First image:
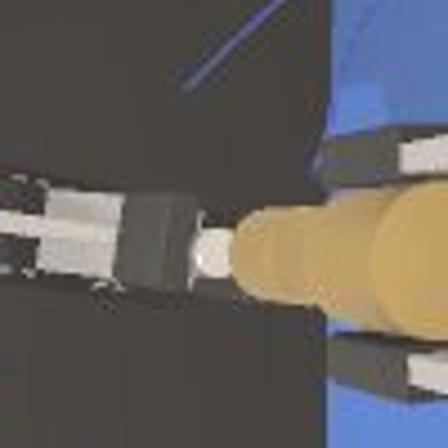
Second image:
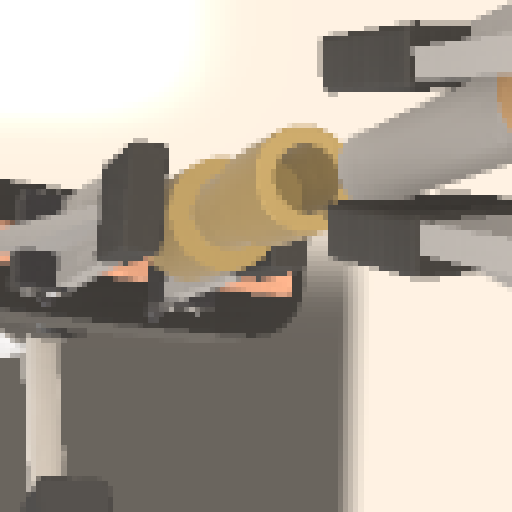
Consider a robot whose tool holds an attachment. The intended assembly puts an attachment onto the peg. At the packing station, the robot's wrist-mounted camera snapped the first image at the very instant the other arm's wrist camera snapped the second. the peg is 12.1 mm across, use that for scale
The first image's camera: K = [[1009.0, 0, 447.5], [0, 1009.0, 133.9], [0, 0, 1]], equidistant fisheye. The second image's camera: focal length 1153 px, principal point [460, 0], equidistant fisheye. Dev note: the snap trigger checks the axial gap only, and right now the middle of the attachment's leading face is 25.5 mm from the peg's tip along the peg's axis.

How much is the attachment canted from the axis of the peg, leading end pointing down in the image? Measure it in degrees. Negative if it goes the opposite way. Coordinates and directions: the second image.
0
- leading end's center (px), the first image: [270, 254]
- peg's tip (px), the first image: [220, 252]
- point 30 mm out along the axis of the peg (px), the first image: [265, 255]
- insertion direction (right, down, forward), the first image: [-0.53, 0.09, 0.85]
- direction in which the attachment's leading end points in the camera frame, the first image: [-0.53, 0.09, 0.85]
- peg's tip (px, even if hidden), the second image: [369, 170]
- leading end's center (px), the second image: [307, 178]
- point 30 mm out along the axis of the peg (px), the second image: [297, 199]
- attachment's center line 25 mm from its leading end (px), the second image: [258, 199]
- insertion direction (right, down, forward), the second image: [0.50, -0.30, -0.81]
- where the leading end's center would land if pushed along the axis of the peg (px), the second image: [370, 151]
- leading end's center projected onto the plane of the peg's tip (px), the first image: [232, 252]
